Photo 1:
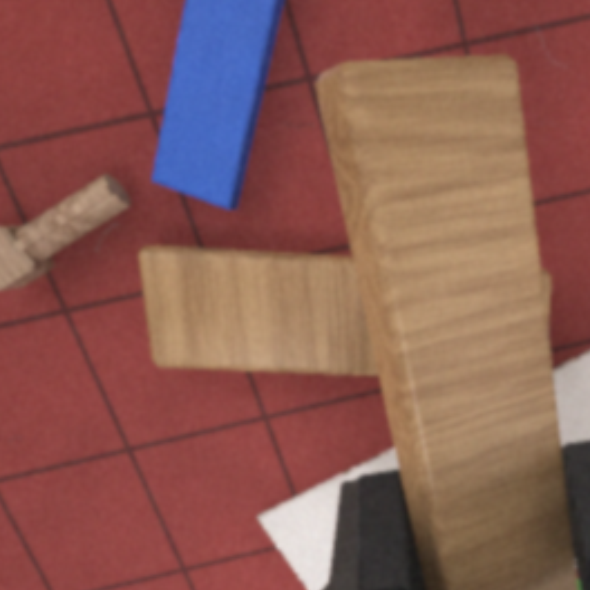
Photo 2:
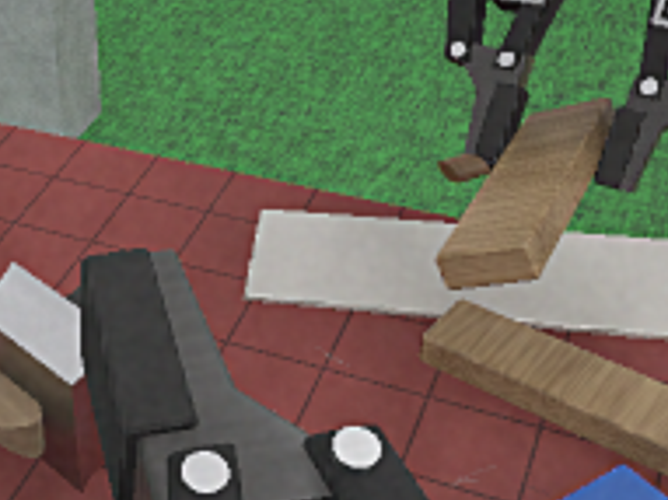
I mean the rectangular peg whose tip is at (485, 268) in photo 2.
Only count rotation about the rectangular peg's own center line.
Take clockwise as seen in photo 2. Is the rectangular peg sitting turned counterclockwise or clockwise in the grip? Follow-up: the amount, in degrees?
counterclockwise, 28 degrees
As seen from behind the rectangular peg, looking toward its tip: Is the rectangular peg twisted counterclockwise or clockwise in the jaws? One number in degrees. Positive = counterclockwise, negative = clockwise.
-28
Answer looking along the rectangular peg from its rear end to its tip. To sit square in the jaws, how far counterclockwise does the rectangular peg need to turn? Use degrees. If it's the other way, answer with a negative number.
28
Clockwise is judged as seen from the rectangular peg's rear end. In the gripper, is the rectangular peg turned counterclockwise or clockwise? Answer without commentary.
clockwise
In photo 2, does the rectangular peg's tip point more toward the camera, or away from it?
toward
